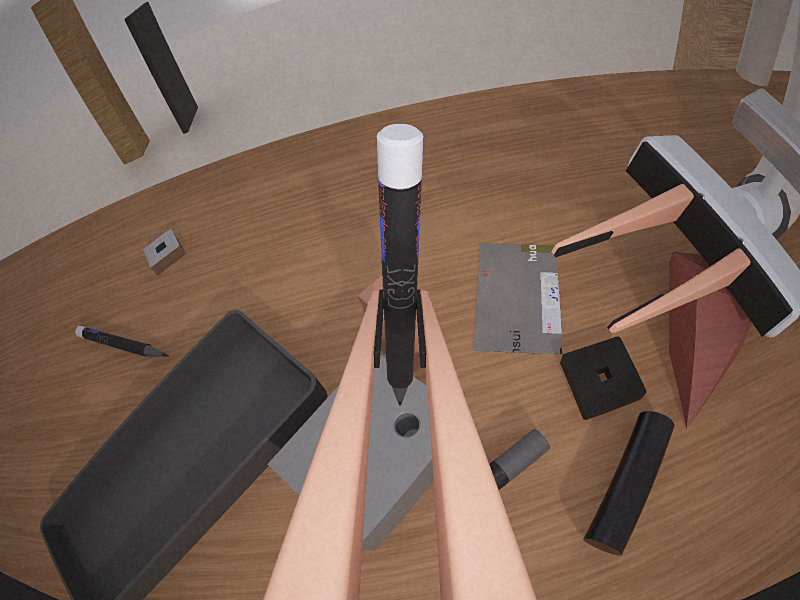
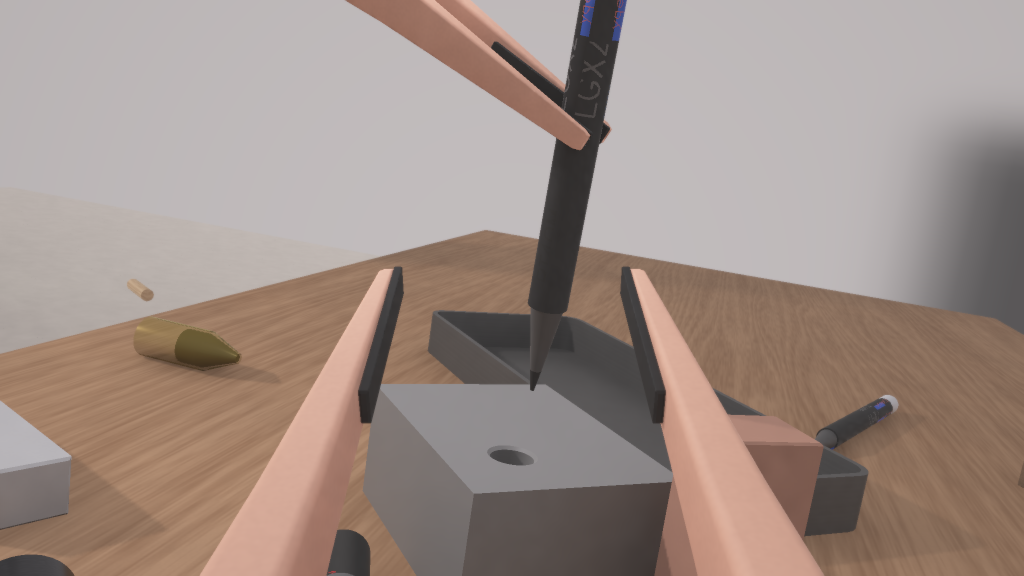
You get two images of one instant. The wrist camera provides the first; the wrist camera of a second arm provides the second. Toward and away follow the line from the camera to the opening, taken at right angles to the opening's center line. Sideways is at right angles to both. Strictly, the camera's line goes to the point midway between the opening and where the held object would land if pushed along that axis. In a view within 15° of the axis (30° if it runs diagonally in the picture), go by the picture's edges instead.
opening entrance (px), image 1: (406, 424)
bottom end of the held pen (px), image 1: (399, 404)
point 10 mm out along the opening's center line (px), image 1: (403, 417)
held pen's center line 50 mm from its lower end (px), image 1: (399, 339)
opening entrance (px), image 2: (512, 455)
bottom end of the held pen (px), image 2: (532, 390)
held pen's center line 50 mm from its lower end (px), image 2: (565, 208)
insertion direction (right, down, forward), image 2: [-0.14, 0.97, 0.17]
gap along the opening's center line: 19.0 mm
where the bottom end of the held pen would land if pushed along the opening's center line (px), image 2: (521, 457)
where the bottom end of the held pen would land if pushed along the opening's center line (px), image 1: (406, 418)
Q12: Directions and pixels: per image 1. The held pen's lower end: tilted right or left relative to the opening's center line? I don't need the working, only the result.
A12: left
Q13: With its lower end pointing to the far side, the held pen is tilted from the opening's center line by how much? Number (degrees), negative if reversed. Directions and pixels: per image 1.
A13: -1
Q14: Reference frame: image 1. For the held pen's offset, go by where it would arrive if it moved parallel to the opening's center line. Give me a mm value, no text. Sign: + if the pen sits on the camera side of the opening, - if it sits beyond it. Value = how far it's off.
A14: -2.5
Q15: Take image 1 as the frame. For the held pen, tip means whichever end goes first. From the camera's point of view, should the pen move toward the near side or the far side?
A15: Toward the near side.
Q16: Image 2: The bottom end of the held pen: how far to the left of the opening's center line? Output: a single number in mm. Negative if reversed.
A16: -2.5
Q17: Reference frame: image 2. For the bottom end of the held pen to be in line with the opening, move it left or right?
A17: left
